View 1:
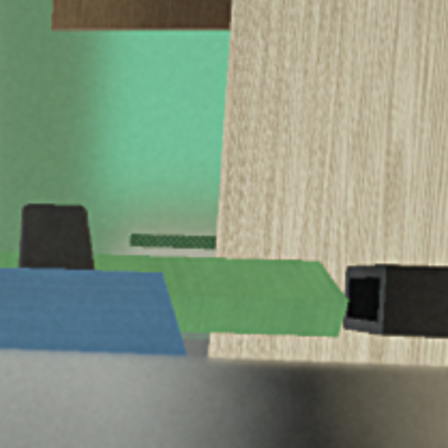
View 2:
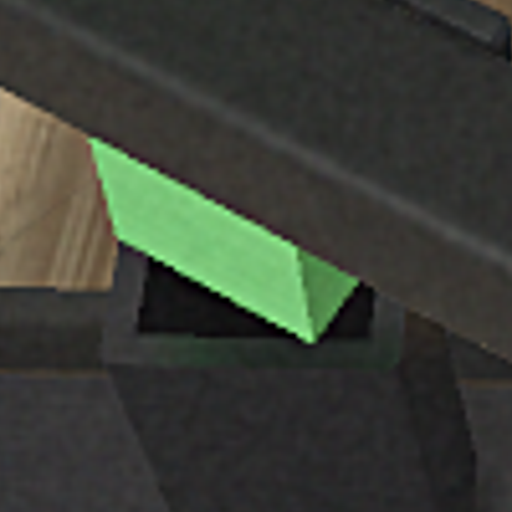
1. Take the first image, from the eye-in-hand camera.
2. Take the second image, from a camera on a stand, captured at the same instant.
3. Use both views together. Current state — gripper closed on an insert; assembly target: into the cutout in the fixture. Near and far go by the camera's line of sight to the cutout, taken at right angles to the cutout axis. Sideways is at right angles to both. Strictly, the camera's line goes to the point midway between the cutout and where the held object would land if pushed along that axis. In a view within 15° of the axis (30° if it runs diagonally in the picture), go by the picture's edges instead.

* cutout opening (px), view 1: (362, 298)
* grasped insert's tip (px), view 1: (328, 297)
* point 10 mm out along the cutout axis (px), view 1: (297, 295)
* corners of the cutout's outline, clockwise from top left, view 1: (349, 277), (380, 276), (378, 322), (346, 318)
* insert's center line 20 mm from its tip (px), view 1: (201, 293)
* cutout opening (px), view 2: (259, 287)
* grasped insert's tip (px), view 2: (246, 247)
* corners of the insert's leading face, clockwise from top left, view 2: (181, 153), (375, 257), (313, 343), (117, 237)
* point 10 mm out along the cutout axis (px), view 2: (231, 206)
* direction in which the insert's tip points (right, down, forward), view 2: [-0.07, 0.54, 0.84]
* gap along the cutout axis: 5.1 mm
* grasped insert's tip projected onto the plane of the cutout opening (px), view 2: (260, 287)
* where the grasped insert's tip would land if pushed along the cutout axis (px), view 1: (362, 298)
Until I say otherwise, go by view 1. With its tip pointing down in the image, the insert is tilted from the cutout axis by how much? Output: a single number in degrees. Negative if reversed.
-1
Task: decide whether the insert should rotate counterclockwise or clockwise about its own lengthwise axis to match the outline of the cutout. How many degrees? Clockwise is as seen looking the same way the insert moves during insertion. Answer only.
counterclockwise, 27°
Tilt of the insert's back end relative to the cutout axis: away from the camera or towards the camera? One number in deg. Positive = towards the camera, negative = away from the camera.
4
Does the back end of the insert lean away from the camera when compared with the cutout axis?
no
